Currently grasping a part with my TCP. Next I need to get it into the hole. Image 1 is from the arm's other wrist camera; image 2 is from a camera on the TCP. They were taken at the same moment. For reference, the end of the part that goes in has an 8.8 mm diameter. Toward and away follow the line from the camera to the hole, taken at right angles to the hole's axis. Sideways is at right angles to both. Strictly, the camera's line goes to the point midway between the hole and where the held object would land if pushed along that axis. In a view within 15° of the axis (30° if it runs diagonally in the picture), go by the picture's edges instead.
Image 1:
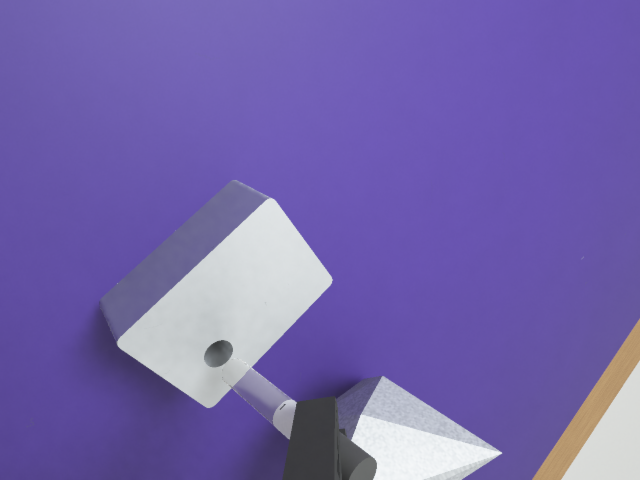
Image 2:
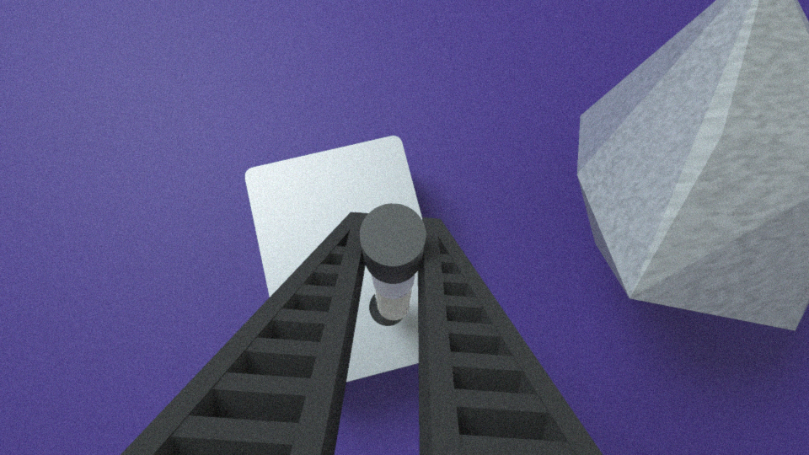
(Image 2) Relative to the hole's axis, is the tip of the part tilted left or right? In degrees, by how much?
Right, 1°
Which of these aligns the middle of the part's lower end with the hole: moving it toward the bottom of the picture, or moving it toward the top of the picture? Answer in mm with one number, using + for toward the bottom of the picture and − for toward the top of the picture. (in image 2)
0.3
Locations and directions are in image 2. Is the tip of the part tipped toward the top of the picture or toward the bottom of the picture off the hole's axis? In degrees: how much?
Down, 8°
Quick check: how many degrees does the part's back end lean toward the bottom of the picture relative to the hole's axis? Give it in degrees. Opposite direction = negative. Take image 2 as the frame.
-8
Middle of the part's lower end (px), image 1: [231, 369]
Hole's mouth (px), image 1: [218, 353]
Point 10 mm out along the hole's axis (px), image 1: [230, 369]
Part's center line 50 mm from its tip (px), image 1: [333, 454]
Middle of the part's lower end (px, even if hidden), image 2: [393, 304]
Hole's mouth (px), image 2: [387, 307]
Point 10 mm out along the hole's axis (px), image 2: [387, 305]
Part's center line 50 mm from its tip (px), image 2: [393, 251]
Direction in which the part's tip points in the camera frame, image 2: [-0.02, 0.32, 0.95]
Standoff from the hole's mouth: 9.0 mm
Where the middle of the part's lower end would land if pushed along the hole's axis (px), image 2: [393, 305]
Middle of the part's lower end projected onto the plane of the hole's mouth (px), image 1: [221, 356]
